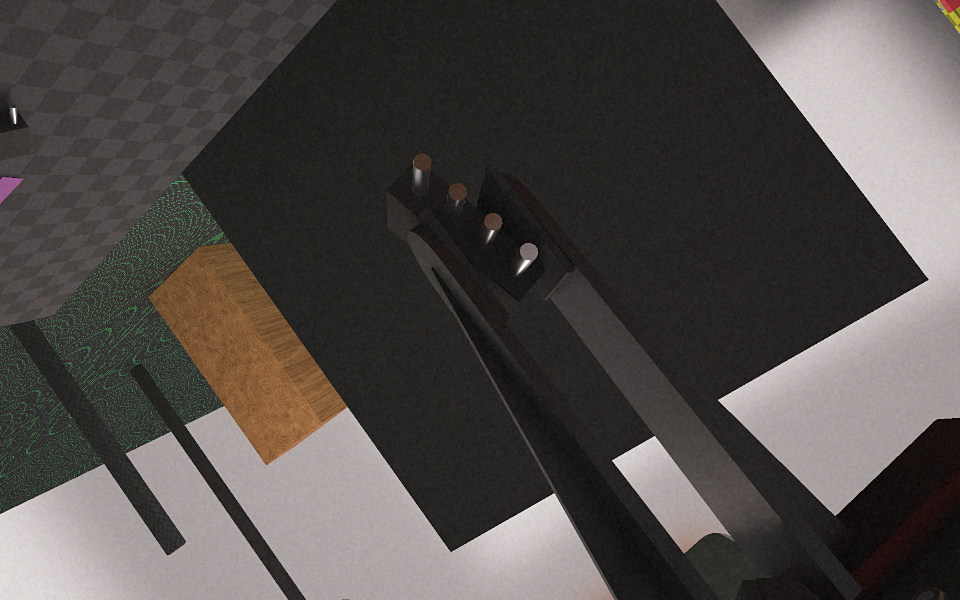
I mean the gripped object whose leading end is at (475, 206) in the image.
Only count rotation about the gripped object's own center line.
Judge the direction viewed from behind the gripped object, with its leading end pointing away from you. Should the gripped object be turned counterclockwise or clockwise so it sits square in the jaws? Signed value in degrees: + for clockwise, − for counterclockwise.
-14
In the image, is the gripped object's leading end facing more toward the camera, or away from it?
toward
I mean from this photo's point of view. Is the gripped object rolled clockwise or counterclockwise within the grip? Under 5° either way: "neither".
counterclockwise
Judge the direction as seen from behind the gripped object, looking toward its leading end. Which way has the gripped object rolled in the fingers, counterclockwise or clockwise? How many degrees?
14° clockwise
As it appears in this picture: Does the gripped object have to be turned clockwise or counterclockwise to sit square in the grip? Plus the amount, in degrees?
14° clockwise
